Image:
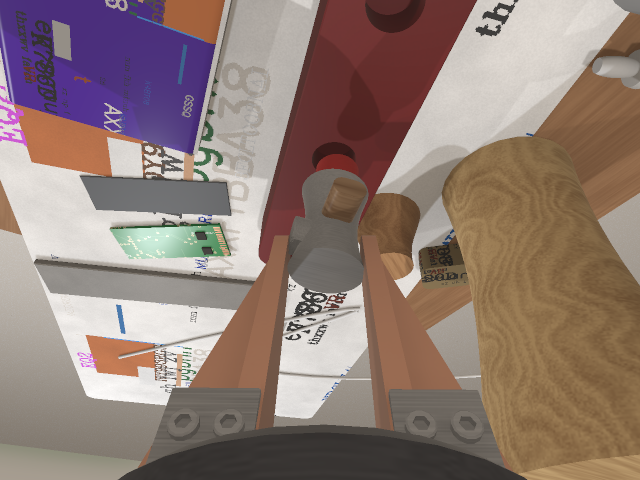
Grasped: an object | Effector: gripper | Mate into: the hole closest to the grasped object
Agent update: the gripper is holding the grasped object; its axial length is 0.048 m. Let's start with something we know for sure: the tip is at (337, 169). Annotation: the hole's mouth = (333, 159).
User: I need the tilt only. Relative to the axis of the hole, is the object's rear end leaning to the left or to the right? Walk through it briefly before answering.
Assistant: Tip at (337, 169)
30 mm back along its center line: (331, 228)
If it were straight, that would be at (339, 228)
The difference has a component of 8.1 px to the left
At about 2.95 px/mm, that's 8.1 / 2.95 = 2.7 mm
Its rear end leans asin(2.7 / 30) = 5° that way, so its tip points to the right
Answer: left

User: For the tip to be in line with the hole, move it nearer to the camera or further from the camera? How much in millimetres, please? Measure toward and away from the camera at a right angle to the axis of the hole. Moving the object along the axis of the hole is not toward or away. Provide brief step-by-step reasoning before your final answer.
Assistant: Tip at (337, 169), hole at (333, 159)
Gap along the axis ≈ 10.8 mm
Pushed straight in, it lands at (337, 152)
Its miss has a component of 7.8 px nearer to the camera
Scale that way ≈ 1.93 px/mm
Offset = 7.8 / 1.93 = 4.0 mm
Answer: further, 4.0 mm

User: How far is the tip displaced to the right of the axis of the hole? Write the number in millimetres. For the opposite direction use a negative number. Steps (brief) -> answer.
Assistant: Tip at (337, 169), hole at (333, 159)
Gap along the axis ≈ 10.8 mm
Pushed straight in, it lands at (337, 152)
Its miss has a component of 3.4 px to the right
Scale that way ≈ 2.47 px/mm
Offset = 3.4 / 2.47 = 1.4 mm
Answer: 1.4
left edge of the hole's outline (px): (311, 160)
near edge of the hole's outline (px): (333, 142)
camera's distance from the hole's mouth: 17.8 cm
